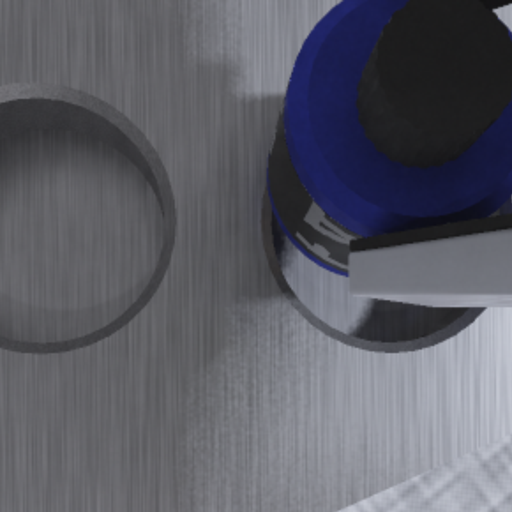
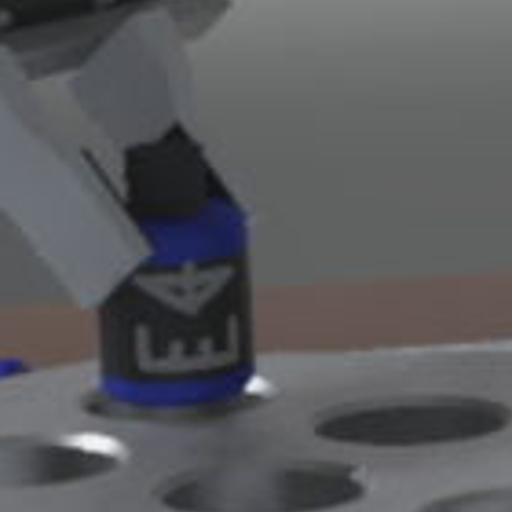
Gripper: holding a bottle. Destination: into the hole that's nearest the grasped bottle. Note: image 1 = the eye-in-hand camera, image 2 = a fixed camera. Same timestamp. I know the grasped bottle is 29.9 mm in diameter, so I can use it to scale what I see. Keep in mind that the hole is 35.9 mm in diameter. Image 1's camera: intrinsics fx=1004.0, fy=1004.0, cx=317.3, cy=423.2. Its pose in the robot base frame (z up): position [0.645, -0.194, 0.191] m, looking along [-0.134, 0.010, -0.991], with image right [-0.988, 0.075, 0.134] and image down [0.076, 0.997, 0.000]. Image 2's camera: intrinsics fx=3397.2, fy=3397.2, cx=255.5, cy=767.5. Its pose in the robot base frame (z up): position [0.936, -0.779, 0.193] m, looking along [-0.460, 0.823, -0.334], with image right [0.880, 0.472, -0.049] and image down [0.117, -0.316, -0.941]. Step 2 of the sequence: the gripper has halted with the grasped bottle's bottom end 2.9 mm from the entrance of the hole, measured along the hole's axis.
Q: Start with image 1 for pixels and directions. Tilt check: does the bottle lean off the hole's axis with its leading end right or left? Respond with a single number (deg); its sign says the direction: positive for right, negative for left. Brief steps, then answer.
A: Leading end at (366, 181)
30 mm back along its center line: (411, 116)
If it were straight, that would be at (412, 120)
The difference has a component of 0.9 px left
At about 8.28 px/mm, that's 0.9 / 8.28 = 0.1 mm
Its back end leans asin(0.1 / 30) = 0° that way
=> 0
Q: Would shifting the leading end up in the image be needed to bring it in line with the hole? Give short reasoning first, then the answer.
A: Leading end at (366, 181), hole at (390, 223)
Gap along the axis ≈ 2.9 mm
Pushed straight in, it lands at (362, 186)
Its miss has a component of 36.5 px up in the image
Scale that way ≈ 6.62 px/mm
Offset = 36.5 / 6.62 = 5.5 mm
=> No
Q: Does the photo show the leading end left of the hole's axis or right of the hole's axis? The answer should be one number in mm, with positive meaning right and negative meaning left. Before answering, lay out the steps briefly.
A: Leading end at (366, 181), hole at (390, 223)
Gap along the axis ≈ 2.9 mm
Pushed straight in, it lands at (362, 186)
Its miss has a component of 27.5 px left
Scale that way ≈ 6.51 px/mm
Offset = 27.5 / 6.51 = 4.2 mm
=> -4.2
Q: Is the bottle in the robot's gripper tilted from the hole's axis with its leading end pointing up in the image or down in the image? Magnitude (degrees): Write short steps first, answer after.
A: Leading end at (366, 181)
30 mm back along its center line: (411, 116)
If it were straight, that would be at (412, 120)
The difference has a component of 4.4 px up in the image
At about 8.46 px/mm, that's 4.4 / 8.46 = 0.5 mm
Its back end leans asin(0.5 / 30) = 1° that way, so its leading end points down in the image
=> Down, 1 degree
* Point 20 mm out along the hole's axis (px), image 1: (421, 193)
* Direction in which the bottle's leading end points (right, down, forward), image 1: [-0.13, 0.02, 0.99]
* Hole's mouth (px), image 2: (177, 397)
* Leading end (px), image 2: (178, 390)
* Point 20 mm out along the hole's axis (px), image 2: (171, 295)
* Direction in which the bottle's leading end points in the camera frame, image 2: [0.06, 0.94, 0.35]
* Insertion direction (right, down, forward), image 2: [0.05, 0.94, 0.33]
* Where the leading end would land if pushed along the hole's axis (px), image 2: (179, 405)
